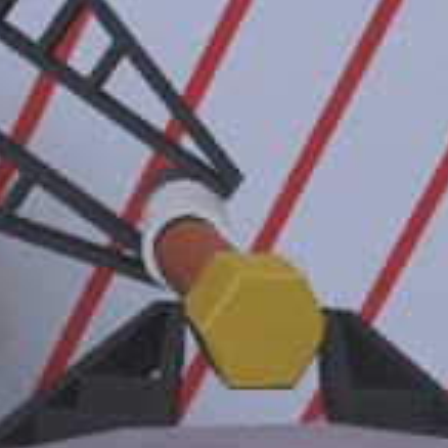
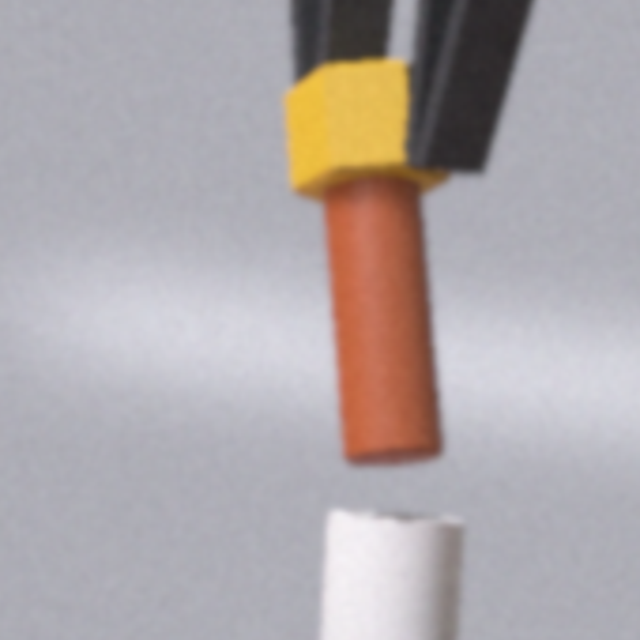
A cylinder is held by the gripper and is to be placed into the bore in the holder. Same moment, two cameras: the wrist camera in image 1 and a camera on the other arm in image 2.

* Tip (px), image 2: (394, 460)
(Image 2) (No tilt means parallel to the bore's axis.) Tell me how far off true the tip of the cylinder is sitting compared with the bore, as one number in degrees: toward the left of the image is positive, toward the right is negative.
-8°
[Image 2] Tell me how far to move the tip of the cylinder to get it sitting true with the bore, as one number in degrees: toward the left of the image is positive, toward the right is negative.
8°
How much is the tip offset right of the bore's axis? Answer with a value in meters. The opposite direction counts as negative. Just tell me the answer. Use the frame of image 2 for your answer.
-0.0005
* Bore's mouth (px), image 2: (396, 517)
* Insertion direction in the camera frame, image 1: [-0.05, -0.13, 0.99]
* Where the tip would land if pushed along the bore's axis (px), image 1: (187, 244)
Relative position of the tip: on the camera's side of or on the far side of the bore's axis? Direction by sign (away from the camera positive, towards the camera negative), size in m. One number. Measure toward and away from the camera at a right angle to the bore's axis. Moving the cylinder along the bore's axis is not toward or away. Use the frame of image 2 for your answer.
-0.0004
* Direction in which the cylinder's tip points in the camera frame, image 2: [0.08, 0.98, -0.18]
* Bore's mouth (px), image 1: (187, 249)
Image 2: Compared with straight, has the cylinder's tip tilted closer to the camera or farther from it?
Closer to the camera.
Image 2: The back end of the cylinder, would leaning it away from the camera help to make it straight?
No
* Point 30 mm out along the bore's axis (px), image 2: (416, 158)
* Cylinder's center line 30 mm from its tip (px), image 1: (259, 324)
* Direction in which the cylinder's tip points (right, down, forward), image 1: [-0.25, -0.11, 0.96]
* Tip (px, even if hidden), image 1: (188, 254)
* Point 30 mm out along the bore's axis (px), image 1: (198, 325)
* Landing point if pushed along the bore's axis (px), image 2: (391, 517)
